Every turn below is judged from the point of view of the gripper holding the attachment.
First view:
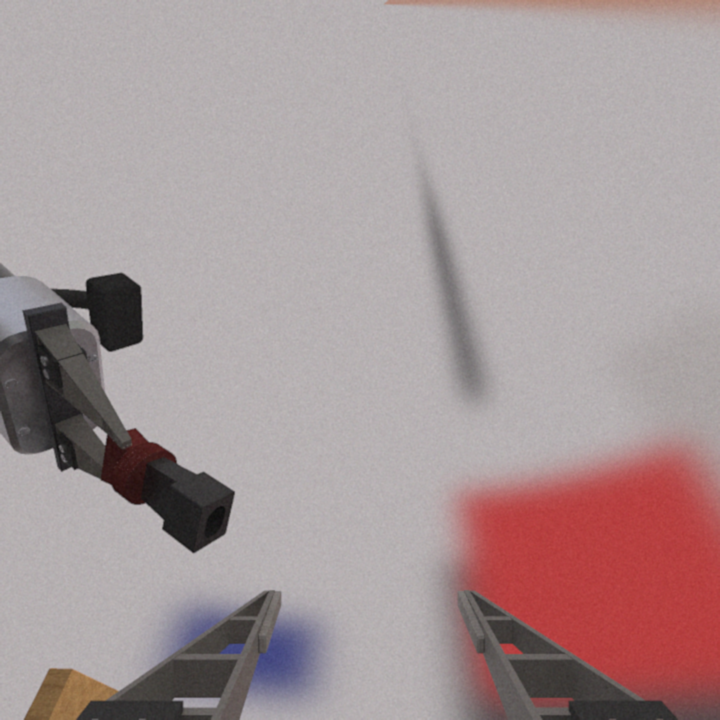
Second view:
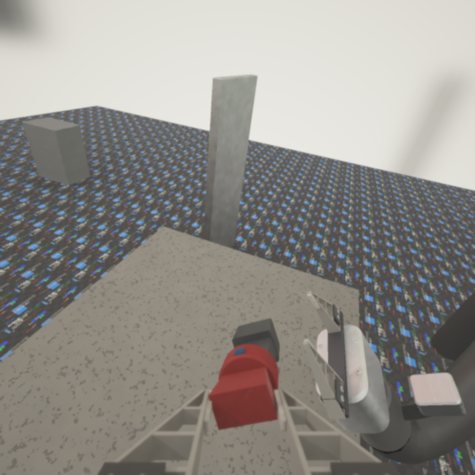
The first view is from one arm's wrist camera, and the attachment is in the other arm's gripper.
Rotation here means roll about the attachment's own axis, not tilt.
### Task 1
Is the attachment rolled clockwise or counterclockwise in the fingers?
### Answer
counterclockwise
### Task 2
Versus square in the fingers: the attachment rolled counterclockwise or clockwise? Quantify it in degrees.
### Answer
counterclockwise, 18 deg
